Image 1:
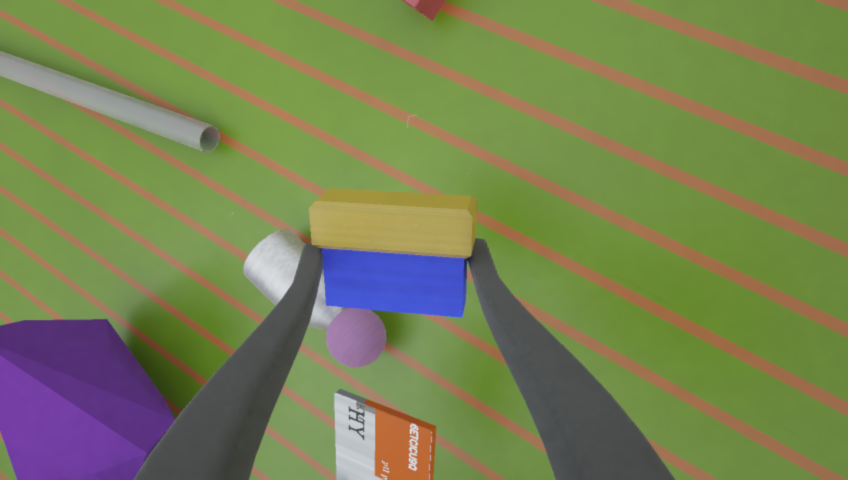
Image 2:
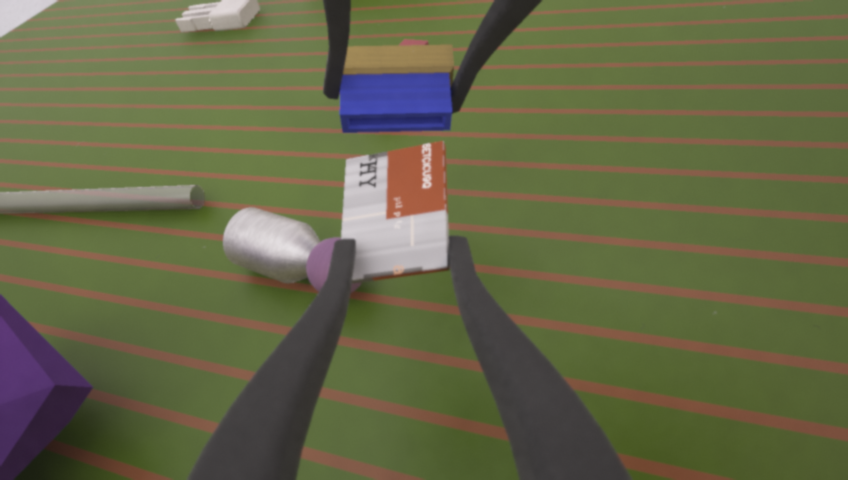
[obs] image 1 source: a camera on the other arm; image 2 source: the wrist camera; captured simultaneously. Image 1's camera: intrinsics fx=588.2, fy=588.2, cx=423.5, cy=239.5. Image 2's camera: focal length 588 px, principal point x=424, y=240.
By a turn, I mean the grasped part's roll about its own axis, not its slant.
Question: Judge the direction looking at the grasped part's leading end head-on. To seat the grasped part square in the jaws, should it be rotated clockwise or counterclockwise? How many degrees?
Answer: 18 degrees counterclockwise
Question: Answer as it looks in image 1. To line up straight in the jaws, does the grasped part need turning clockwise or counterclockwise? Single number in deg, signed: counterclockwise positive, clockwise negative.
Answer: 18
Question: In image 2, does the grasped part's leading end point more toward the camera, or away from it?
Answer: away
